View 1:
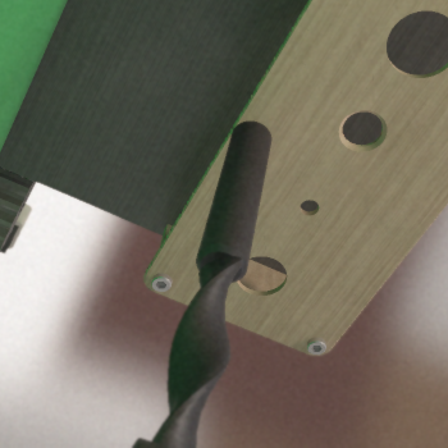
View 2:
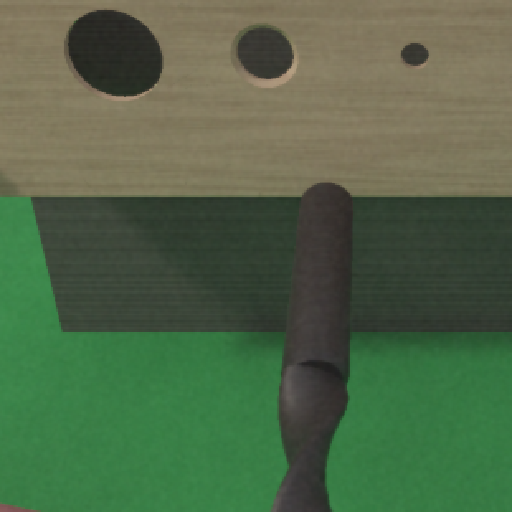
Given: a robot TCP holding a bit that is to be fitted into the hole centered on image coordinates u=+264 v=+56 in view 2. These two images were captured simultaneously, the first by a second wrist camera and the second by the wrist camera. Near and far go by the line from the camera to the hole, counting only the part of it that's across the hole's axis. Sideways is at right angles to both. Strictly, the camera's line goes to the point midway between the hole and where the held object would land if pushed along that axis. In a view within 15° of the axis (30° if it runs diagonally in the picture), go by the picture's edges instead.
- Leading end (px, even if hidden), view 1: (252, 135)
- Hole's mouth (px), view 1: (363, 131)
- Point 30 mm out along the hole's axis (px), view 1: (378, 198)
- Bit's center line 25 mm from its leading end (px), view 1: (237, 196)
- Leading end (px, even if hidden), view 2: (327, 201)
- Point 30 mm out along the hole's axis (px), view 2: (229, 123)
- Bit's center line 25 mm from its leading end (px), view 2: (321, 284)
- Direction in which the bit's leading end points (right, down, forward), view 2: [-0.08, -0.50, 0.86]
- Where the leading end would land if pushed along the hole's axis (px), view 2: (331, 182)
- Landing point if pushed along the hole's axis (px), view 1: (253, 120)
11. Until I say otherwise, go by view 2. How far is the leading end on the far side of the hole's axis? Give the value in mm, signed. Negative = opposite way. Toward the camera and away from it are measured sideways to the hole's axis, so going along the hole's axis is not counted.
21.3
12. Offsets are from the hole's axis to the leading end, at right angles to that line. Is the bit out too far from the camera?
Yes
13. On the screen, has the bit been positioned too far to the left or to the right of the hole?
It has been positioned too far to the right.
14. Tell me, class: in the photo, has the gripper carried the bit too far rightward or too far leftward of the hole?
It has carried it too far rightward.
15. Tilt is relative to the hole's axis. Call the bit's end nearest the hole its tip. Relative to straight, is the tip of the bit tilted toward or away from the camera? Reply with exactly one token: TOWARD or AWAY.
TOWARD
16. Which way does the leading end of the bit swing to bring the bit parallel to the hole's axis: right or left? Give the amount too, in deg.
6° right
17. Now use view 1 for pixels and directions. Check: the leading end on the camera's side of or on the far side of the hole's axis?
Camera's side
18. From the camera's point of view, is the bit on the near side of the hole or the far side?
The near side.
